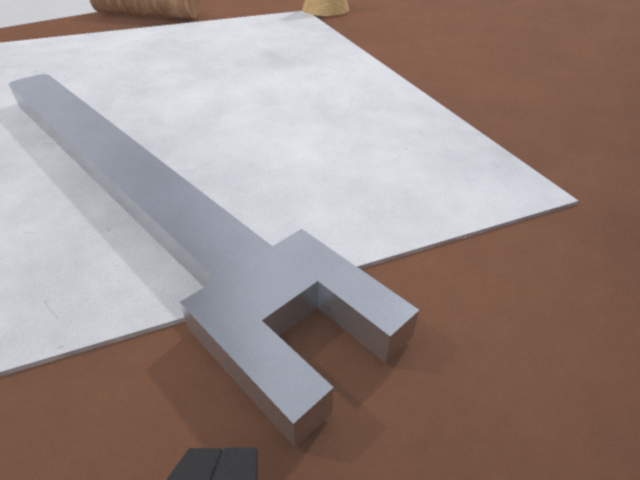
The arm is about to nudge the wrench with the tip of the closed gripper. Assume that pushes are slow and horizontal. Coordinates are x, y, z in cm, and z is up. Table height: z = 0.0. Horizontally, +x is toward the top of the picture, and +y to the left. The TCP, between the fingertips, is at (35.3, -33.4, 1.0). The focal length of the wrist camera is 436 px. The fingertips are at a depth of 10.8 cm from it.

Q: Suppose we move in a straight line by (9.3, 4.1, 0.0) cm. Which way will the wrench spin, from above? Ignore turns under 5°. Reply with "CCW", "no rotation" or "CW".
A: no rotation

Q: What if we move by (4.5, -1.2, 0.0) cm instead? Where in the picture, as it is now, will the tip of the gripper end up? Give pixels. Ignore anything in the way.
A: (282, 320)
